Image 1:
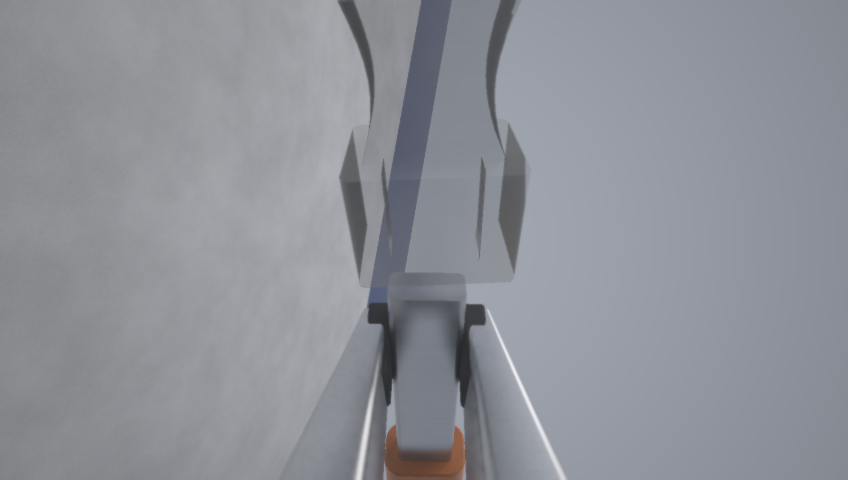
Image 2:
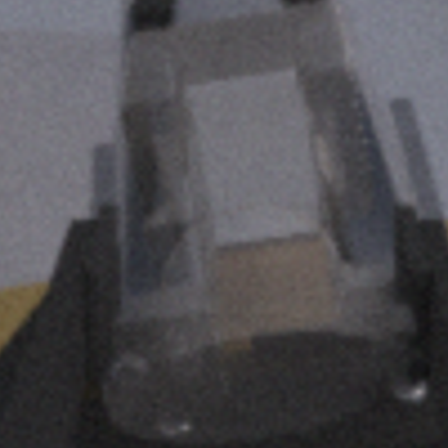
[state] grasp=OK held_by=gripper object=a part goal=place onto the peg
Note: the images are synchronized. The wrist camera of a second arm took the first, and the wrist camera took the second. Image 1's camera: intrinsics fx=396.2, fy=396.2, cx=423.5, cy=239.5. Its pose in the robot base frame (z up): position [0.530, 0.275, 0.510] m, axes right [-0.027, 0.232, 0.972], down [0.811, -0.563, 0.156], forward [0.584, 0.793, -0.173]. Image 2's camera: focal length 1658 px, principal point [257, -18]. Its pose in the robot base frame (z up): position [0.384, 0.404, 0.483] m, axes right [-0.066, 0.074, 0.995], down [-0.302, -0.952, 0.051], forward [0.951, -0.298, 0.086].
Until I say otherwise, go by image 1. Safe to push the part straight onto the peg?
No. Swing the part's rear end 2° right and 4° away from the camera, pivoting on its leading end. Turn it 2° clockwise, as seen from its rear end. Move the part 0.13 cm left and 0.12 cm away from the camera. Then push it straight on.

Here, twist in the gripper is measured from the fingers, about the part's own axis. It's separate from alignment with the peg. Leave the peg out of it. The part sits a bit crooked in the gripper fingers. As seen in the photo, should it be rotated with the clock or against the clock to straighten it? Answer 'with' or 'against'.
with
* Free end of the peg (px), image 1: [427, 285]
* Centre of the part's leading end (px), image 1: [434, 249]
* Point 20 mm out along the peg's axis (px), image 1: [428, 198]
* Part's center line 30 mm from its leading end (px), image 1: [431, 80]
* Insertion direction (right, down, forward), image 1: [0.00, 0.81, 0.58]
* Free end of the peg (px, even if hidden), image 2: [232, 48]
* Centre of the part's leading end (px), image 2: [247, 83]
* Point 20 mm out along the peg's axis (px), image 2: [237, 106]
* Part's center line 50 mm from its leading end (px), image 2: [253, 307]
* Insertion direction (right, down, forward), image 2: [-0.04, -0.30, 0.95]
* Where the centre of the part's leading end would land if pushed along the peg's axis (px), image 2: [244, 55]
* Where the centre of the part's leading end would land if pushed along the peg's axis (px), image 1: [433, 290]

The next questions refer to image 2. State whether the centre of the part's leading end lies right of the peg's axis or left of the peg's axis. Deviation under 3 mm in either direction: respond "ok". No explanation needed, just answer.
ok

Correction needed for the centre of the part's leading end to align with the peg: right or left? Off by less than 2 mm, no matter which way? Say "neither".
neither

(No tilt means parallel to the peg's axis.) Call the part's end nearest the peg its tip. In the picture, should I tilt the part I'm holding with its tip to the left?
Yes

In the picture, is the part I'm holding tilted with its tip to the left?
No
